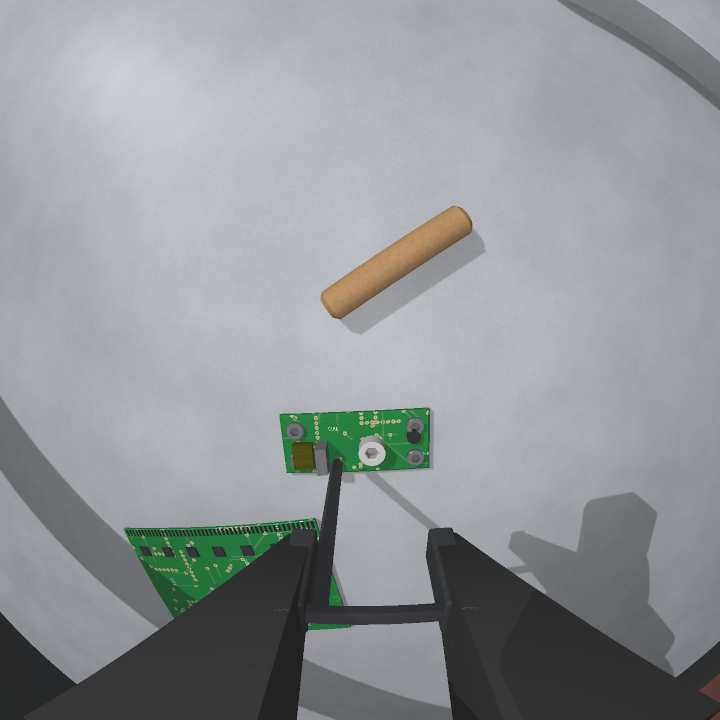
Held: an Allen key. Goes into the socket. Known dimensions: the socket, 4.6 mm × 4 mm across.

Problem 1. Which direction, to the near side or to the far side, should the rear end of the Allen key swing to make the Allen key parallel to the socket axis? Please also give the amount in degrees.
0°
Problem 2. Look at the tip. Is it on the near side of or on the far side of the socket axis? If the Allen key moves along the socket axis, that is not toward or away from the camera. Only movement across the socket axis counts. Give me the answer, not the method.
Far side
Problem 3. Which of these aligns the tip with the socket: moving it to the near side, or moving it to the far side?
Near side
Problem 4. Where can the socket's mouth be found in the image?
(372,454)
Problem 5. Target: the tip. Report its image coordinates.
(337,463)
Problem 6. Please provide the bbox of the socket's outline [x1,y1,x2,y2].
[365, 448, 378, 459]
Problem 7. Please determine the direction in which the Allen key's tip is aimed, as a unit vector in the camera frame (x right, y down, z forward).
[-0.01, -0.20, 0.98]
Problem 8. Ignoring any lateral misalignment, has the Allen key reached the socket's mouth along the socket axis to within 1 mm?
No
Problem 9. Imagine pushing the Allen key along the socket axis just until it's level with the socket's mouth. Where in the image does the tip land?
(338,457)
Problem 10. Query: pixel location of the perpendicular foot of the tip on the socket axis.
(372,460)
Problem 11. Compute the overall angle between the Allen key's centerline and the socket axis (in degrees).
1°
